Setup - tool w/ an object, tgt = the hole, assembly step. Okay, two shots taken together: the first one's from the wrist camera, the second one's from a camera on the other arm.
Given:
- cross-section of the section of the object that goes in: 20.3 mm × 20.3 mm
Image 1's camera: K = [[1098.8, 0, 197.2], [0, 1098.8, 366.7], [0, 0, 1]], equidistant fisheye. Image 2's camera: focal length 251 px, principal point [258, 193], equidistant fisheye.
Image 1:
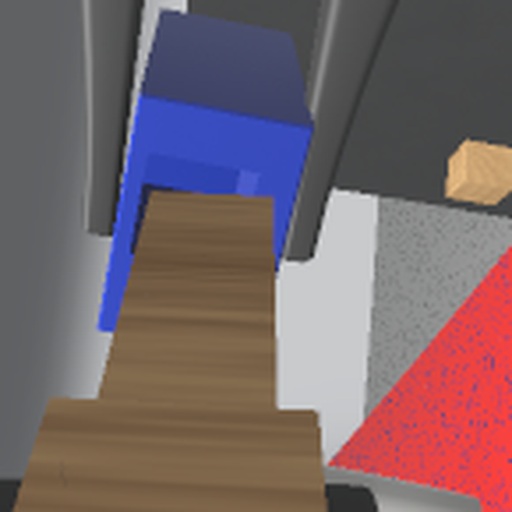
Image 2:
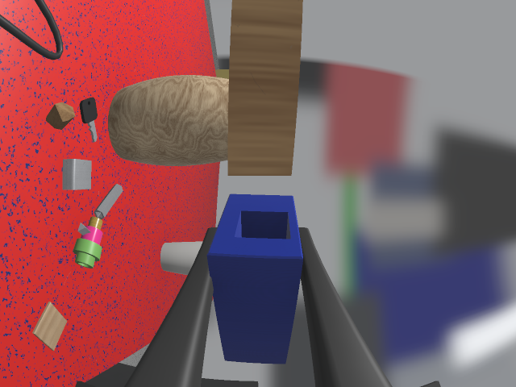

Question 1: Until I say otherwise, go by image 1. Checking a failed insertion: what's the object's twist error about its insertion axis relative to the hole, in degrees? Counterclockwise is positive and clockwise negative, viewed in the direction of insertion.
10°

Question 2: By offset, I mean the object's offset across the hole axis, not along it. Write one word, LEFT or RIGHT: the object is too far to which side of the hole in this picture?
RIGHT

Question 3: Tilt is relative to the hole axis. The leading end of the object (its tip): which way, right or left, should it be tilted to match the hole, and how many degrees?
Left, 2°

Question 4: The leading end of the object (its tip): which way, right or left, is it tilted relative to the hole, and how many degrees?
Right, 2°

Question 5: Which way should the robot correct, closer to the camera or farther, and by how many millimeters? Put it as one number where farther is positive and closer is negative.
+4.8 mm

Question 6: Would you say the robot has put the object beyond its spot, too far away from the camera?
No

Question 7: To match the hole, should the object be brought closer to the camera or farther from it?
Farther
